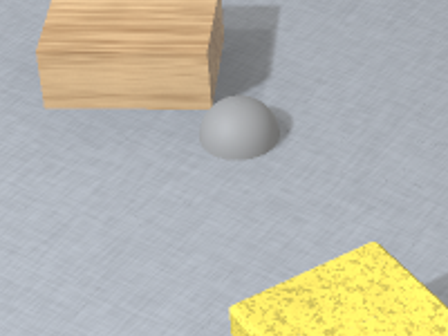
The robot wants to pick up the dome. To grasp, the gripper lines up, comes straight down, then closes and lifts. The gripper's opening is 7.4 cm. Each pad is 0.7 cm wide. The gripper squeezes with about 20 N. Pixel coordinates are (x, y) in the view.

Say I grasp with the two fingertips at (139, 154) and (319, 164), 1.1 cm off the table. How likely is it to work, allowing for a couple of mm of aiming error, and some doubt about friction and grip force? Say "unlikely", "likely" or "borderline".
unlikely
